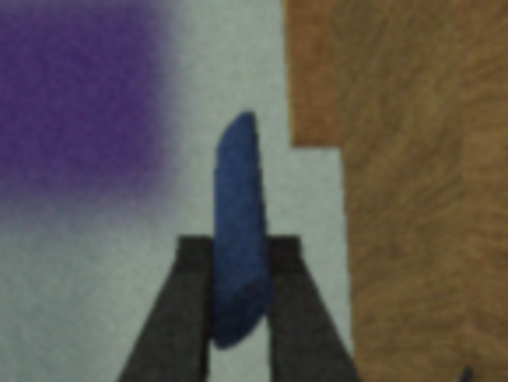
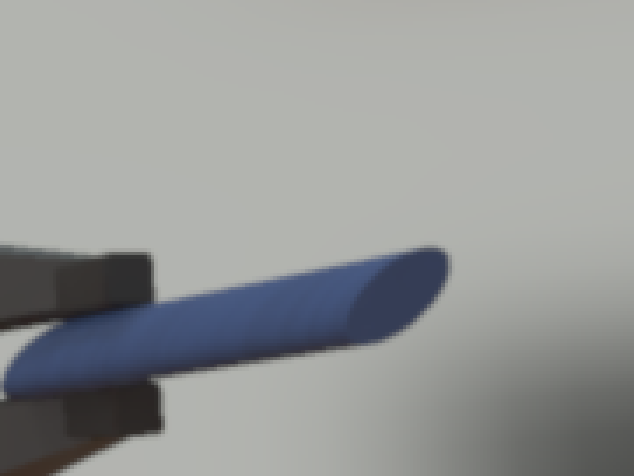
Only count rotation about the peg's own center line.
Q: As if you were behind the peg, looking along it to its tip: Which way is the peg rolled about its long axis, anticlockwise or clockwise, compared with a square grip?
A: clockwise
